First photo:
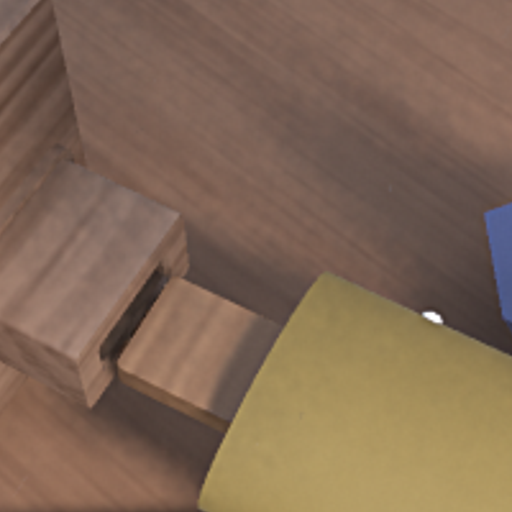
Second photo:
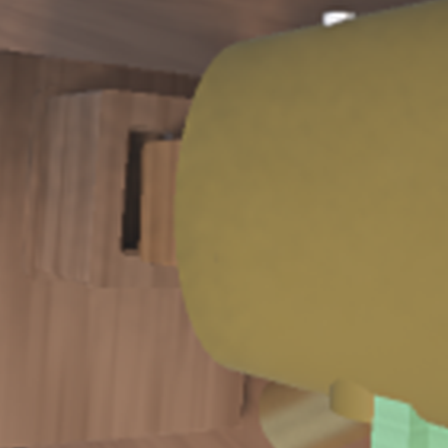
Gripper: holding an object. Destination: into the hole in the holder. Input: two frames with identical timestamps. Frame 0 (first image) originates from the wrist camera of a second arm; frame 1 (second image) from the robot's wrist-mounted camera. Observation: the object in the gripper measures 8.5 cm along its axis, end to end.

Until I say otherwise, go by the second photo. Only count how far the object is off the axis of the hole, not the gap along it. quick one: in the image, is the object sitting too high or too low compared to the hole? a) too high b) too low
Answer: b

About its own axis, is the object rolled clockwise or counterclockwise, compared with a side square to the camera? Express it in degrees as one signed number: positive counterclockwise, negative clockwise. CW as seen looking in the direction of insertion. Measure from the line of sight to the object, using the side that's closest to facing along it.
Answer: 0

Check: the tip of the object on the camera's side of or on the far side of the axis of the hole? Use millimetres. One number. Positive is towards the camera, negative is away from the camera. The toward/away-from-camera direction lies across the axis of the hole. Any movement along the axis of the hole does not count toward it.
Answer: -0.6

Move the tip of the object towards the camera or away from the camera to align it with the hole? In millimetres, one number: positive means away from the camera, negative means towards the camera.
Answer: -0.6

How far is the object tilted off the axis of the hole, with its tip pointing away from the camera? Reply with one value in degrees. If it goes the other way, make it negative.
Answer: -3

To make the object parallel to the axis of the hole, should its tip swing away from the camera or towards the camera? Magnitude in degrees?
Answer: away, 3°

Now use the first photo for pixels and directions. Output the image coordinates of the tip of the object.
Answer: [145, 326]

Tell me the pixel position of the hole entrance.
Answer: [136, 310]

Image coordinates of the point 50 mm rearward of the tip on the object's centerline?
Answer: [389, 444]

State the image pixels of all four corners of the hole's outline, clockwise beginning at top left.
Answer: [166, 256], [168, 276], [105, 365], [101, 347]

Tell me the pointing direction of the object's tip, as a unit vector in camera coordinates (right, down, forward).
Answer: [-0.90, -0.40, 0.18]

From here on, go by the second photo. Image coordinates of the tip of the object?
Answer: [156, 202]

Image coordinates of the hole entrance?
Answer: [146, 191]

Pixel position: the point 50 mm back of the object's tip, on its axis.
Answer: [357, 208]

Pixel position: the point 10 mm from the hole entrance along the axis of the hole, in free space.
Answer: [174, 193]

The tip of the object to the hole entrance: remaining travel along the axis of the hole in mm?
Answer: 3.1 mm

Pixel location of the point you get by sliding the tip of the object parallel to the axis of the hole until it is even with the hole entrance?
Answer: [148, 201]

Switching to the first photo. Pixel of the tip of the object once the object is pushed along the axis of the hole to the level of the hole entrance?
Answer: [131, 319]
